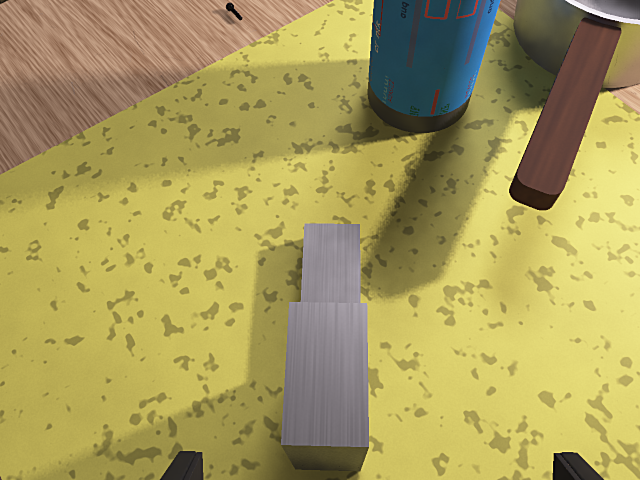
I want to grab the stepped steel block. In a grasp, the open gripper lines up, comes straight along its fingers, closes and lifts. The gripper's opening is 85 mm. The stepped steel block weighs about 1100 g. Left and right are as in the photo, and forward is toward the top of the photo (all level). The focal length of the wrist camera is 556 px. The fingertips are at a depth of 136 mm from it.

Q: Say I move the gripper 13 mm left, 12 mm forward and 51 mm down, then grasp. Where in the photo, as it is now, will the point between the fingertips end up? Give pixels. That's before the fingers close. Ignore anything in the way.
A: (325, 454)

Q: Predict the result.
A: It swings in the fingers, since they grip too far from its center of mass.

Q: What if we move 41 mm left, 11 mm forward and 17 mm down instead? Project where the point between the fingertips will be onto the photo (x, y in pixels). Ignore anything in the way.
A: (225, 441)

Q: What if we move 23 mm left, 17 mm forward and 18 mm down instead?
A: (289, 419)

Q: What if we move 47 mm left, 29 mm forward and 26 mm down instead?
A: (215, 386)

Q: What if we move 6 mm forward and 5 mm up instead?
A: (376, 449)

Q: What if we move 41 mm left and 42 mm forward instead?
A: (222, 317)

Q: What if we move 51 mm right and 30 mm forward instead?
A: (561, 356)

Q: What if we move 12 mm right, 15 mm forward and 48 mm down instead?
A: (401, 442)
